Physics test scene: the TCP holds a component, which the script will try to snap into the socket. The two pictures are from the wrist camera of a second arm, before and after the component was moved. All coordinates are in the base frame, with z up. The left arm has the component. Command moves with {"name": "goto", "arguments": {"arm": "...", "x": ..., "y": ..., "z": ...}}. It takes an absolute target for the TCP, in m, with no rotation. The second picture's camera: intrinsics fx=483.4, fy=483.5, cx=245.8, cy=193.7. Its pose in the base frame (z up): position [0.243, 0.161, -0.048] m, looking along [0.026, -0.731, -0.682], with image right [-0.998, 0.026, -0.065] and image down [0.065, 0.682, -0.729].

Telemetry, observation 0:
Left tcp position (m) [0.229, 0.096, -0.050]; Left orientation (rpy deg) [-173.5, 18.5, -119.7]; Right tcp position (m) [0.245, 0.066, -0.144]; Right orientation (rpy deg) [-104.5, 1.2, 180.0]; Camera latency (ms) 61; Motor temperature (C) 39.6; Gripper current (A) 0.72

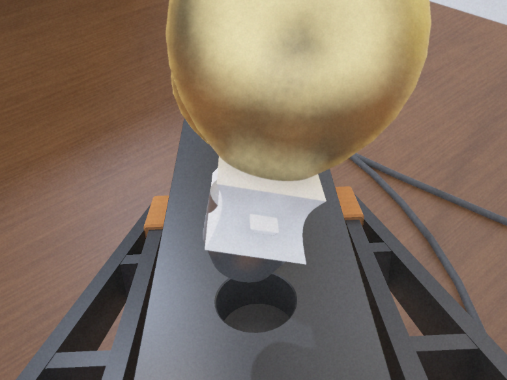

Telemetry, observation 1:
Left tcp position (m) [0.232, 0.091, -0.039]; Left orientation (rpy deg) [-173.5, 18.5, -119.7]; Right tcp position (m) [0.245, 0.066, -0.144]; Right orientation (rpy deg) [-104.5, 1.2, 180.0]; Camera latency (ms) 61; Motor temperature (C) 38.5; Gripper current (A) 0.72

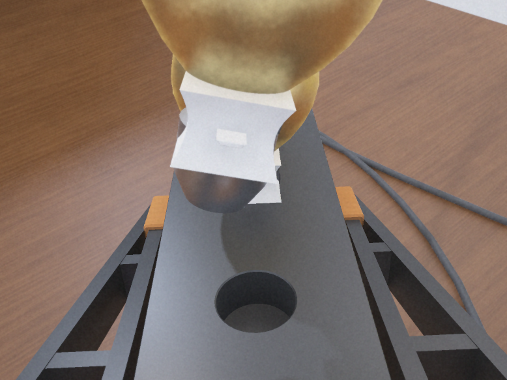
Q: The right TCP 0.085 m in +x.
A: {"name": "goto", "arguments": {"arm": "right", "x": 0.330, "y": 0.066, "z": -0.144}}
